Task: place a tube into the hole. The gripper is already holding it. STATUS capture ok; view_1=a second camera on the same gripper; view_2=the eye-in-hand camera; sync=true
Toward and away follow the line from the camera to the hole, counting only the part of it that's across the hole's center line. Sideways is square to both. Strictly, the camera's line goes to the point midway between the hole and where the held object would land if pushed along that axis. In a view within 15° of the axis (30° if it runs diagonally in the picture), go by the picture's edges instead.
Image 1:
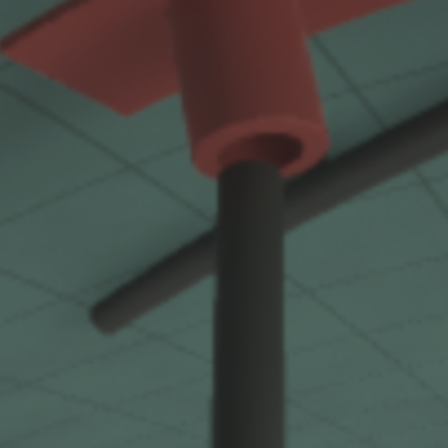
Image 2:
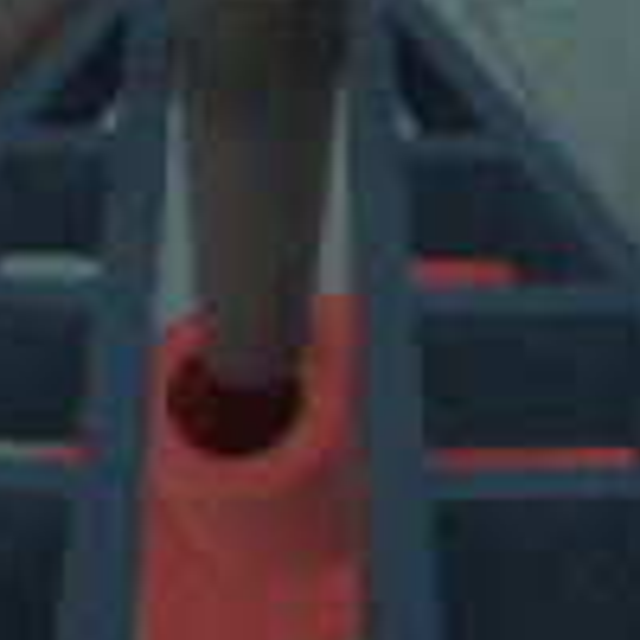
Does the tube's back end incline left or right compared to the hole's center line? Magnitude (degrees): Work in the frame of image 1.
8 deg left
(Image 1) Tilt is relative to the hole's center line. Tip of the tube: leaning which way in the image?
Right
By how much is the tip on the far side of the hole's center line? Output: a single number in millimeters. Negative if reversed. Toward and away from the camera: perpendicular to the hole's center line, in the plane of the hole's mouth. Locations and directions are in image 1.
+5.3
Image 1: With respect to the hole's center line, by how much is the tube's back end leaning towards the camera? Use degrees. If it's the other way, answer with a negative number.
+12
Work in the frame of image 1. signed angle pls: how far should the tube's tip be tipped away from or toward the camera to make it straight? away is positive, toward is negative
-12°
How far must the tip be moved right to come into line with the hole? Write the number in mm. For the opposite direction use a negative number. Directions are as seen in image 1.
+2.3
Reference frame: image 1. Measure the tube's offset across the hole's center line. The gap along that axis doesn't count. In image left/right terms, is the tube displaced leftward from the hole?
Yes
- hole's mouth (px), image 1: (261, 153)
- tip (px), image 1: (250, 179)
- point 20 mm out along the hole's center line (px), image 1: (284, 271)
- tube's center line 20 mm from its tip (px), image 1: (249, 285)
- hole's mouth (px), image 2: (235, 396)
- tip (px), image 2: (253, 336)
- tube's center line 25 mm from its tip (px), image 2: (254, 287)
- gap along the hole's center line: 1.4 mm
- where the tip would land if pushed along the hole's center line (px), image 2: (256, 341)
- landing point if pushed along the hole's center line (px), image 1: (248, 172)
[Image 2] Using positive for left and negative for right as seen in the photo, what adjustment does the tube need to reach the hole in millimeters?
+3.9 mm
